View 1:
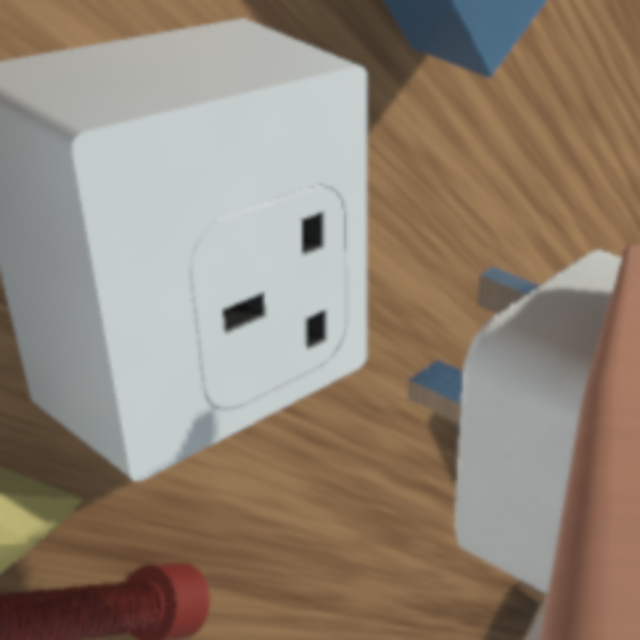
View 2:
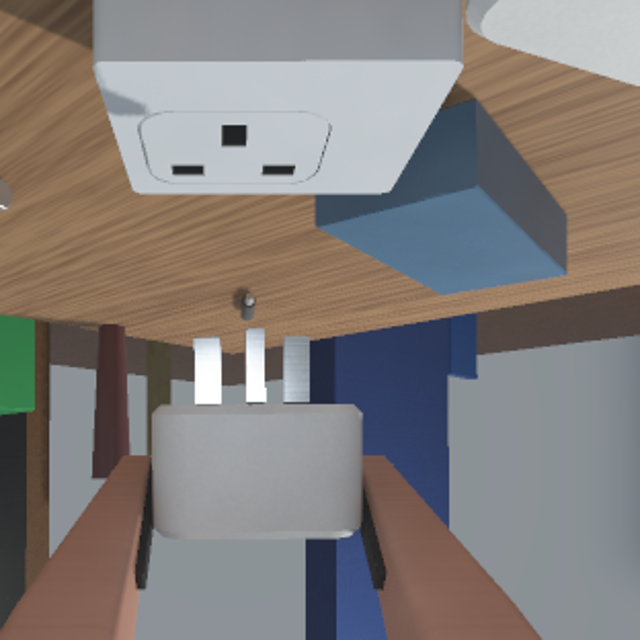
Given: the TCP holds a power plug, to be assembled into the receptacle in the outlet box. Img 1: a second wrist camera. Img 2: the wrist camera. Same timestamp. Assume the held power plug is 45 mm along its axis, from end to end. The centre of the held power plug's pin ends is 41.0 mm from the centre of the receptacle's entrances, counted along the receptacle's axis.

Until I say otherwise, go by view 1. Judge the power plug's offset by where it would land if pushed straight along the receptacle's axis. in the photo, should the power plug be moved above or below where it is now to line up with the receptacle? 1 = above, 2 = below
2

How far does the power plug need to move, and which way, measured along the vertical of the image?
6 mm toward the bottom

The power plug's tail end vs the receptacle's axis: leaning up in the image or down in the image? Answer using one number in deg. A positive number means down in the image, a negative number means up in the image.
-4

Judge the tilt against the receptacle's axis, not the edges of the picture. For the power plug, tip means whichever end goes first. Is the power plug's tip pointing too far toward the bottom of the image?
Yes

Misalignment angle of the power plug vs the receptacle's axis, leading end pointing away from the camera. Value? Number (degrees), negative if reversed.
-4

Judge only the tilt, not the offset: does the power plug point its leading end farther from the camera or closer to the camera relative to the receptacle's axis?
Closer

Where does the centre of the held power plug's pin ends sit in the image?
(447,359)

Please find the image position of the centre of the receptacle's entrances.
(276,299)

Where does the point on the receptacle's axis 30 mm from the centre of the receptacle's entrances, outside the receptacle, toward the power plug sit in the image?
(386,364)

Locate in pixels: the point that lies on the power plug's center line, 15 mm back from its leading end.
(518,392)

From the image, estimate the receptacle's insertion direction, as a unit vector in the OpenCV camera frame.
[-0.79, -0.43, 0.43]

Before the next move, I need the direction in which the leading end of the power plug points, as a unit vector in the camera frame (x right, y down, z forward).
[-0.85, -0.38, 0.37]

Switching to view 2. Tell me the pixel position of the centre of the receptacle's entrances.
(233,151)

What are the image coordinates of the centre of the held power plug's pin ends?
(253,333)

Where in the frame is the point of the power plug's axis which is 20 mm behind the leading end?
(253,418)

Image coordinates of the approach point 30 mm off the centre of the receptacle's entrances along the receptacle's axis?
(233,281)

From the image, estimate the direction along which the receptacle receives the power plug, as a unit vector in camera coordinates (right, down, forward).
[0.00, -1.00, 0.02]

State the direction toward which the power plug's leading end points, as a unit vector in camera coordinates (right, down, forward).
[-0.01, -1.00, -0.07]

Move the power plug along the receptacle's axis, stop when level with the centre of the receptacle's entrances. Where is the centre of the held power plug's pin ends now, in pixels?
(253,159)

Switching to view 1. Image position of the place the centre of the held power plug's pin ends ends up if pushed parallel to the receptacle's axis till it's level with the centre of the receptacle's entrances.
(291,271)
